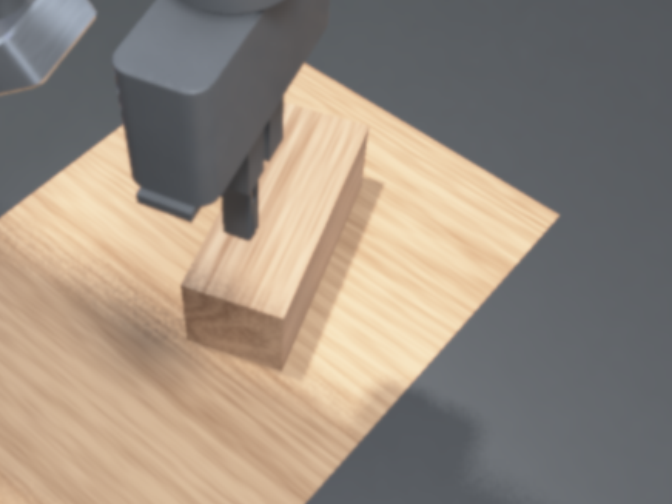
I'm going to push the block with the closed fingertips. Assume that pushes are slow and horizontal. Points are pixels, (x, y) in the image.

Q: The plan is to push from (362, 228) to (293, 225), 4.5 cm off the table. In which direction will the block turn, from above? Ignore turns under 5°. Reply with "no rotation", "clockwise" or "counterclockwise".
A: clockwise
